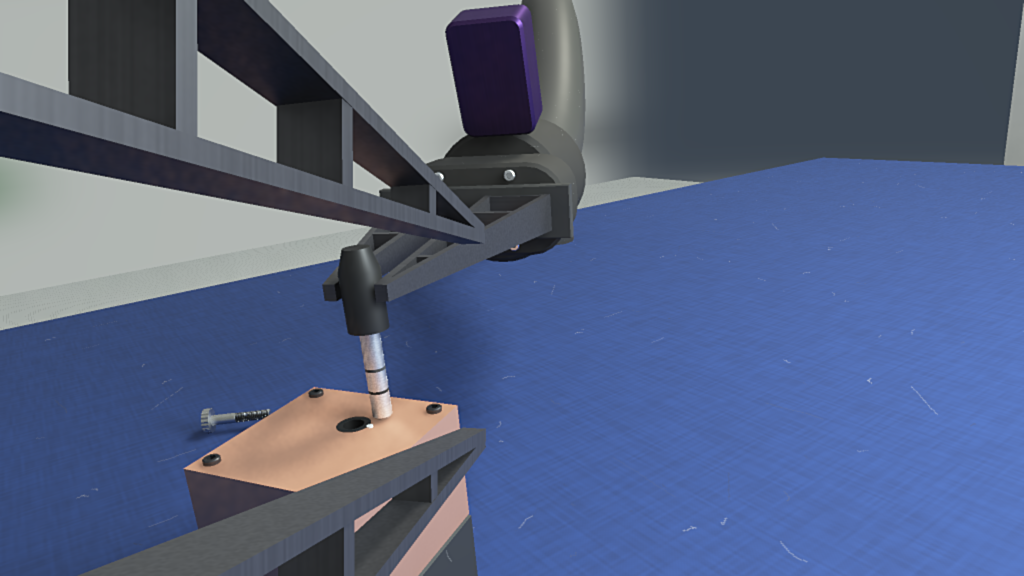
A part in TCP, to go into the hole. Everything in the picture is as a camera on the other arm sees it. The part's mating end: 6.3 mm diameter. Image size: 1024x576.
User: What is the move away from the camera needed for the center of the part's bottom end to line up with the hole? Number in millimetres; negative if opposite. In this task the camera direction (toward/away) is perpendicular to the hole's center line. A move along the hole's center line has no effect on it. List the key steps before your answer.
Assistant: Bottom at (383, 416), hole at (353, 424)
Gap along the axis ≈ 0.2 mm
Pushed straight in, it lands at (383, 417)
Its miss has a component of 1.8 px away from the camera
Scale that way ≈ 1.34 px/mm
Offset = 1.8 / 1.34 = 1.3 mm
Answer: -1.3
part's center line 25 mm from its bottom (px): (371, 343)
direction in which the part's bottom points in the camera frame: [0.10, 0.95, 0.28]
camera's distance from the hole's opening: 23.5 cm
